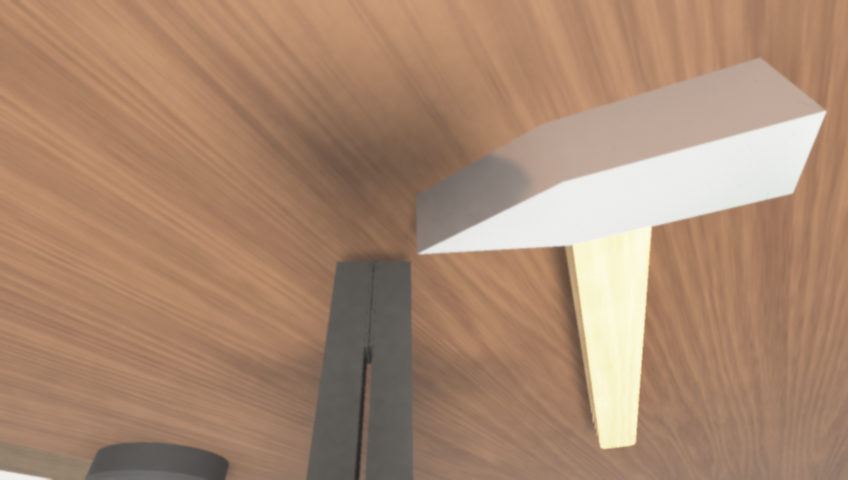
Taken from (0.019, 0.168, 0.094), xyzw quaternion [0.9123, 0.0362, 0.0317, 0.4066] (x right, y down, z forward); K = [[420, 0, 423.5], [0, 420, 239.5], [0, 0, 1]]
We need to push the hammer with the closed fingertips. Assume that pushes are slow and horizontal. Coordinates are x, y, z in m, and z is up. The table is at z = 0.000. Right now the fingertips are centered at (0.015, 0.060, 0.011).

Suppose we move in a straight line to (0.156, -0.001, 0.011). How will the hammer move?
It slides, and turns counterclockwise by about 25° (seen from above).

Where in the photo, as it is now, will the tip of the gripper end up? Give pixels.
(682, 364)

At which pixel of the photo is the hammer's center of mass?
(613, 213)

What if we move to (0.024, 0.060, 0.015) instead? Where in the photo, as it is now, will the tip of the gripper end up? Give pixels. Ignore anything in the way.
(403, 282)

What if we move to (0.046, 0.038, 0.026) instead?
(461, 351)

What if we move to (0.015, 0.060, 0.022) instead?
(373, 300)

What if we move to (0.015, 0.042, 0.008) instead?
(375, 295)

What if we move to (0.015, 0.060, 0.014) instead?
(374, 279)
